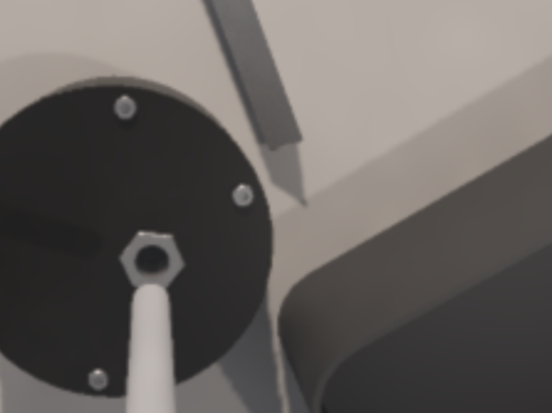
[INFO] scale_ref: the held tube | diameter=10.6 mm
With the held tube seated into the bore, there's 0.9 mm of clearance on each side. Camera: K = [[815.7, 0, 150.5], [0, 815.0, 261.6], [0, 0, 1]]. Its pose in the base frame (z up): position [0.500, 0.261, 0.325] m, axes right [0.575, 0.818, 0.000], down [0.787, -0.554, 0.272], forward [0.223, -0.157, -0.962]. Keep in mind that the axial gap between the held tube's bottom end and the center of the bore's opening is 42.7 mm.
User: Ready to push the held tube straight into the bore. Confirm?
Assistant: Yes. It's lined up and straight, so push it straight in.

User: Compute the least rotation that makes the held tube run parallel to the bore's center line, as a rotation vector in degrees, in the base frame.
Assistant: [0, 0, 0]

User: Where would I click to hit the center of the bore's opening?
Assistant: (152, 262)

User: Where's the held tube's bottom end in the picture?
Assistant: (150, 301)

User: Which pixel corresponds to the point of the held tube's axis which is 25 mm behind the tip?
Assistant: (150, 330)

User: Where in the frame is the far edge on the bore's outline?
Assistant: (152, 279)

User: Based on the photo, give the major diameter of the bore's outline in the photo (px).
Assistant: 36

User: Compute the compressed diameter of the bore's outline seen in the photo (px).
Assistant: 34

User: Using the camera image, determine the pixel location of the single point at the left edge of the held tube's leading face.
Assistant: (133, 301)

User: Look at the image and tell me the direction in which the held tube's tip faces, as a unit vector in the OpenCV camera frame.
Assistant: [0.00, -0.27, 0.96]

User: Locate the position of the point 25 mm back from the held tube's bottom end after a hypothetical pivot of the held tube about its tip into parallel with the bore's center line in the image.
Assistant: (150, 330)

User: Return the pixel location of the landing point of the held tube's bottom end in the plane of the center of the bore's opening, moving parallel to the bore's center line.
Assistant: (150, 262)
